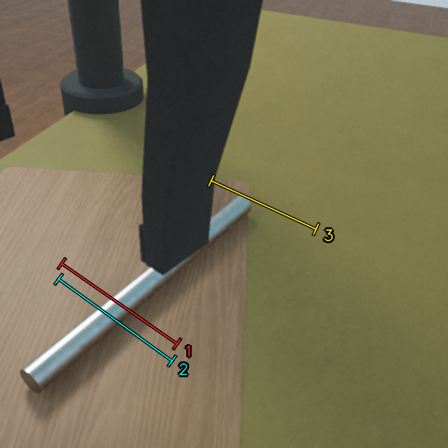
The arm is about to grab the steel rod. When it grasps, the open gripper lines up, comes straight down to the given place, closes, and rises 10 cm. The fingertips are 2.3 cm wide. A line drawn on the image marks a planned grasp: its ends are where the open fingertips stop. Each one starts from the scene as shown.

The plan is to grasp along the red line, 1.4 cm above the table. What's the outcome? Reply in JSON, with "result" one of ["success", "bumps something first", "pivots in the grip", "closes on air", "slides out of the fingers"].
{"result": "slides out of the fingers"}

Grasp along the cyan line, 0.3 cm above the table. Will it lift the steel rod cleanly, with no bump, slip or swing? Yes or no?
Yes
